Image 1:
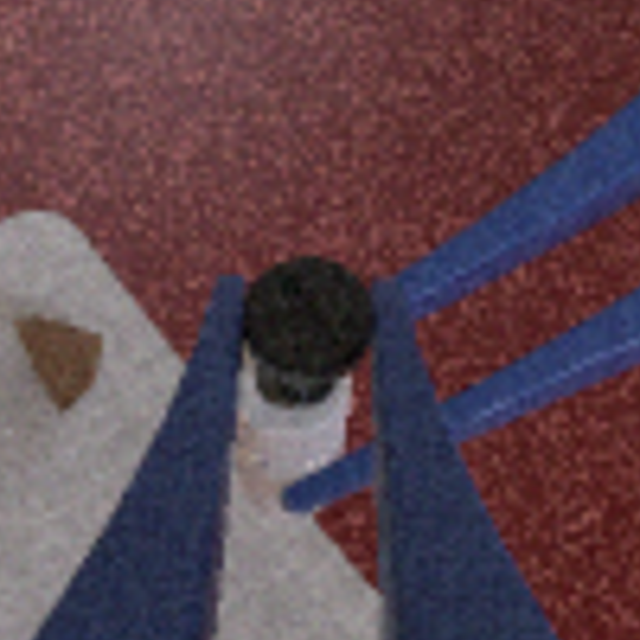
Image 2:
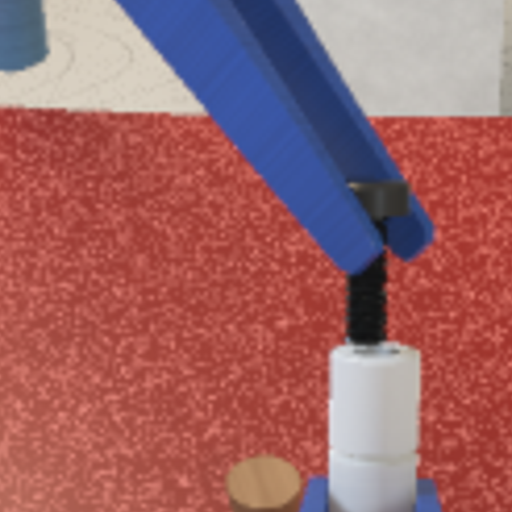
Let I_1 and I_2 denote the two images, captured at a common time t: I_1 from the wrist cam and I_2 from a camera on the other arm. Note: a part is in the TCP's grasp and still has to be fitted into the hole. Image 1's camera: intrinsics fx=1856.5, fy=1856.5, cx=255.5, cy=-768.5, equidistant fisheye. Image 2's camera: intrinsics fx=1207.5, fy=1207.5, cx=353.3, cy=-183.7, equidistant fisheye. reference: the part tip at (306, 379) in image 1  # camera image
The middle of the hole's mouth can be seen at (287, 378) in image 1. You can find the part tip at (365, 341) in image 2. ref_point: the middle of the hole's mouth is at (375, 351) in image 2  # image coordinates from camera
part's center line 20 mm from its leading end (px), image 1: (307, 321)
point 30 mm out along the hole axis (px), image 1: (285, 284)
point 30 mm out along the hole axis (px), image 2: (381, 135)
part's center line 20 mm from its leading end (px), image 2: (368, 196)
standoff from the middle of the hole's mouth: 1.6 mm
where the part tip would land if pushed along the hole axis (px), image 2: (365, 352)
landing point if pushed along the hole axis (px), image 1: (306, 383)
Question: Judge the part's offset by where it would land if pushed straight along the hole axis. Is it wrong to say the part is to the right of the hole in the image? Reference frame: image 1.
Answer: No
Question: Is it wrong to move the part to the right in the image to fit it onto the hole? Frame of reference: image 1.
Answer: Yes
